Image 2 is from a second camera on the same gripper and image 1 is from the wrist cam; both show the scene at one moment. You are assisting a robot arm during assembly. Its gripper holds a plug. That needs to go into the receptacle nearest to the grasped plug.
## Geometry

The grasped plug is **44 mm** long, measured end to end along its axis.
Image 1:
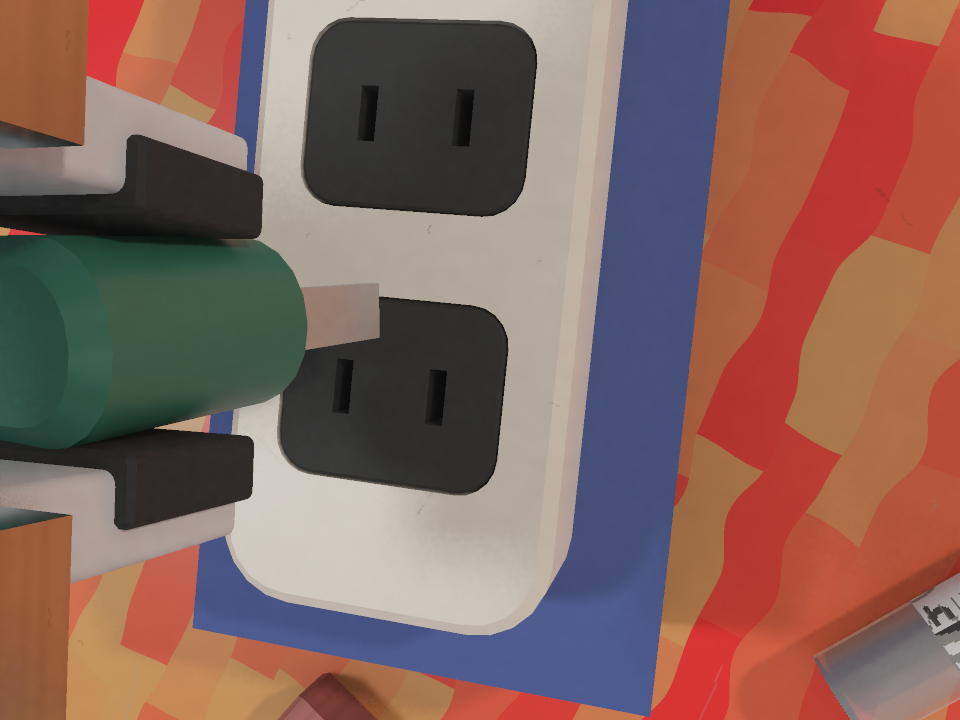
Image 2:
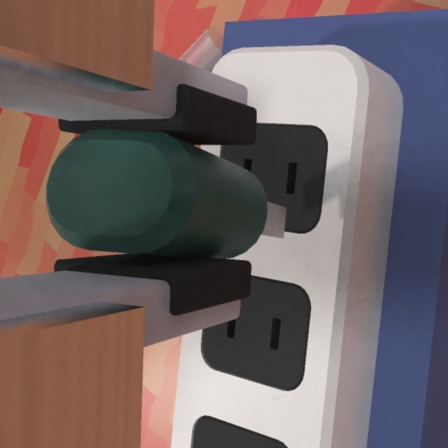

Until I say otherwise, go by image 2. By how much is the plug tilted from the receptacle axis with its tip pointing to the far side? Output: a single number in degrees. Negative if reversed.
13
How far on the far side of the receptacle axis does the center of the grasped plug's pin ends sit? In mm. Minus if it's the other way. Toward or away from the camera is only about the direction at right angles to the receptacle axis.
-5
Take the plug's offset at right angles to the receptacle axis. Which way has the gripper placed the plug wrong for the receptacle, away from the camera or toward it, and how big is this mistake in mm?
Toward the camera, 5 mm.
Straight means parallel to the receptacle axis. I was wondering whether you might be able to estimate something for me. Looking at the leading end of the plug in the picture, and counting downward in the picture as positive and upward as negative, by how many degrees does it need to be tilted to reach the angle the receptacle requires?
-6°
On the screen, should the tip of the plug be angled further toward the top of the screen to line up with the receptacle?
Yes
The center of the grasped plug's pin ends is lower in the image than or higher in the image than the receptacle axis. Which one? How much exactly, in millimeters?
lower, 10 mm
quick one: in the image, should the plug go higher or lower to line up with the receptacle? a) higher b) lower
a
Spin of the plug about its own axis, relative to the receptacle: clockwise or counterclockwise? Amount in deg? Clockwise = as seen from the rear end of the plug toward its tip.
counterclockwise, 4°
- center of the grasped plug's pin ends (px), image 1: (330, 308)
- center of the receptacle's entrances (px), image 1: (388, 391)
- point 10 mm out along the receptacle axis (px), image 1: (361, 396)
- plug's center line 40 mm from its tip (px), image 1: (32, 339)
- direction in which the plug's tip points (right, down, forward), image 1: [0.45, -0.11, 0.88]
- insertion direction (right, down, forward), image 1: [0.23, -0.03, 0.97]
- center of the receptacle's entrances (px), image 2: (268, 176)
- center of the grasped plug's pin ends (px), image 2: (253, 221)
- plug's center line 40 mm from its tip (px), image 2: (128, 191)
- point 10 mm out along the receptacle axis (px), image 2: (239, 171)
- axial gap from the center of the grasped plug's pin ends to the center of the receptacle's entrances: 10 mm
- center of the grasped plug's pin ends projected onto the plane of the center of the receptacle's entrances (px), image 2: (281, 221)
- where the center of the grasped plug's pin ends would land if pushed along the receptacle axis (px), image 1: (360, 310)
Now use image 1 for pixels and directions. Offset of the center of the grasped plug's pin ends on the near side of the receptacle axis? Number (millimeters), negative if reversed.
-3
